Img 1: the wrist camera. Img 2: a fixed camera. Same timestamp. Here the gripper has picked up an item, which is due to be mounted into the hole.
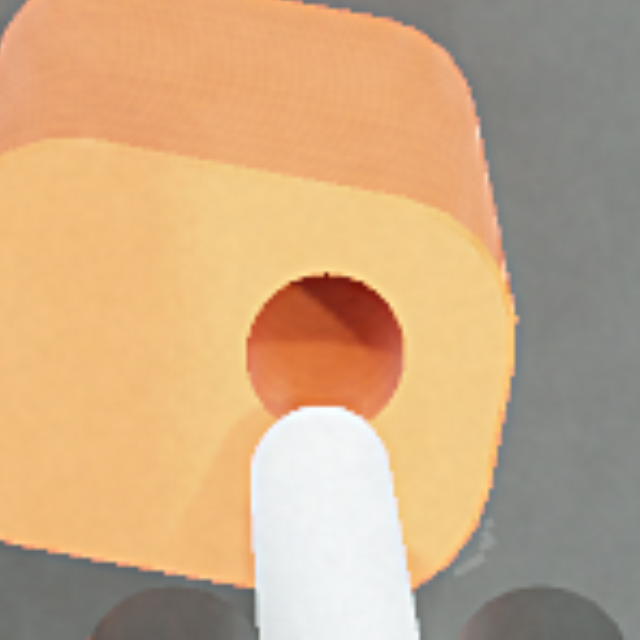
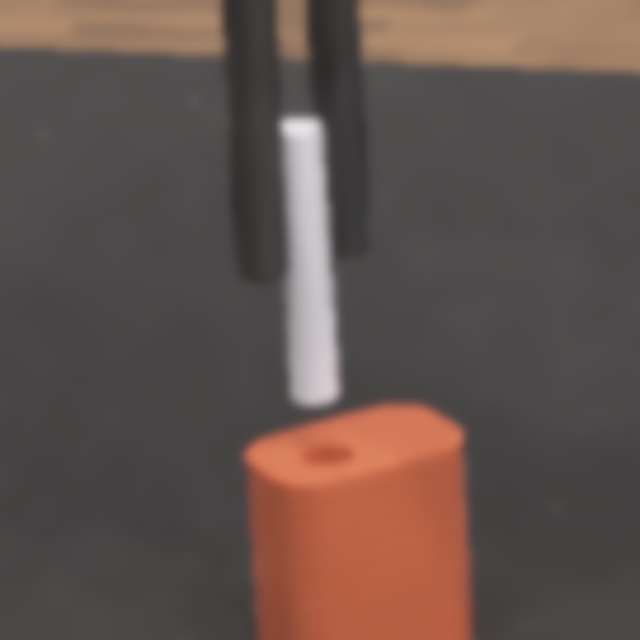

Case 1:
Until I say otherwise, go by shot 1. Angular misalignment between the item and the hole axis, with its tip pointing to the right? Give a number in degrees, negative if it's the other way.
-2.2

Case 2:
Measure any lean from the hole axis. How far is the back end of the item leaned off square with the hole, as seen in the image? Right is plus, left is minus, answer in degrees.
2.2°

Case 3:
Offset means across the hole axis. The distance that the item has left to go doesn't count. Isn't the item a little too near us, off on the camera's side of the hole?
No

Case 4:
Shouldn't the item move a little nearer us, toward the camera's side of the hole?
Yes

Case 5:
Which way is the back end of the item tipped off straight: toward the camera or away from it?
The back end is tipped toward the camera.

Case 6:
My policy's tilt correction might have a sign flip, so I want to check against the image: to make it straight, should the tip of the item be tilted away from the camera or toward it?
The tip should be tilted toward the camera.
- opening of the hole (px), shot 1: (325, 354)
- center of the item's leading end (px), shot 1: (320, 478)
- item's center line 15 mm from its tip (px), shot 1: (333, 595)
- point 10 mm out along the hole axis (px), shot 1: (327, 424)
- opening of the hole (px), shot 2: (327, 455)
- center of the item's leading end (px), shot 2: (315, 394)
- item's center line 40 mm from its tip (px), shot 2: (300, 174)
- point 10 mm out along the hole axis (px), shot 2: (324, 400)
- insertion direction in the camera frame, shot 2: [0.04, 0.99, 0.16]
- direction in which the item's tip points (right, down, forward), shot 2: [0.04, 0.98, 0.21]
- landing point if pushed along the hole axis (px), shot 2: (318, 450)
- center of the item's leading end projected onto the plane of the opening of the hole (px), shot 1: (318, 403)

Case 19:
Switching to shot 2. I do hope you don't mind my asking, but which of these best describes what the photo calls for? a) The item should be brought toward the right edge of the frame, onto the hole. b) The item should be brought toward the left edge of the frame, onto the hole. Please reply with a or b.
a
